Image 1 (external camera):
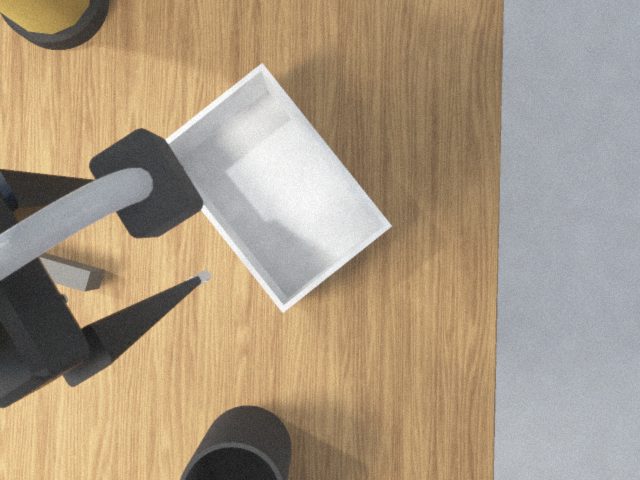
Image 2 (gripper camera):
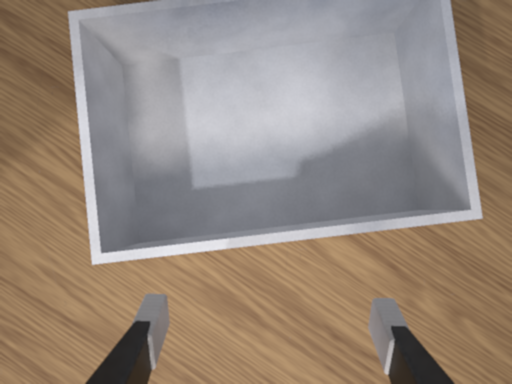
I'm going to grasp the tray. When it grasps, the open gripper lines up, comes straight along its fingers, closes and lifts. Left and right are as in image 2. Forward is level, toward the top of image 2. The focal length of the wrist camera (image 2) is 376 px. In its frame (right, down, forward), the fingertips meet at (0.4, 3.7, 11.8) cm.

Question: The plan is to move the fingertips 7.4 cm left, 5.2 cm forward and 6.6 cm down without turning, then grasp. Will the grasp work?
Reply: Yes.

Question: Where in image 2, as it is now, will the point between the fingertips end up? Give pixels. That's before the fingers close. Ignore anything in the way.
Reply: (116, 169)

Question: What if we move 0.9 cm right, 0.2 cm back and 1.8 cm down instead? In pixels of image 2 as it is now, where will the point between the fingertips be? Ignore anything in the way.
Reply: (293, 305)

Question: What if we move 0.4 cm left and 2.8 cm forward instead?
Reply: (257, 221)

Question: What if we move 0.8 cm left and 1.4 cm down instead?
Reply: (245, 300)

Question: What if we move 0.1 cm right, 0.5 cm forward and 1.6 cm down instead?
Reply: (270, 285)
